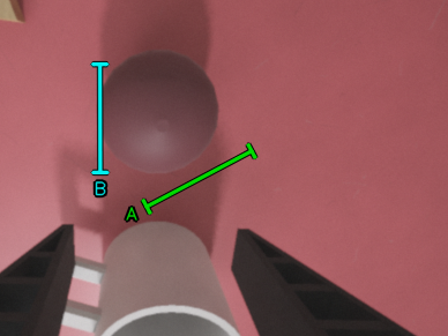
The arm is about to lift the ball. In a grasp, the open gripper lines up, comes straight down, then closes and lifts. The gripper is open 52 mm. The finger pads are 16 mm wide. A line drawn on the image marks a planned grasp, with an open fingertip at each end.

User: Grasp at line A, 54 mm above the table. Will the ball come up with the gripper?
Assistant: No.
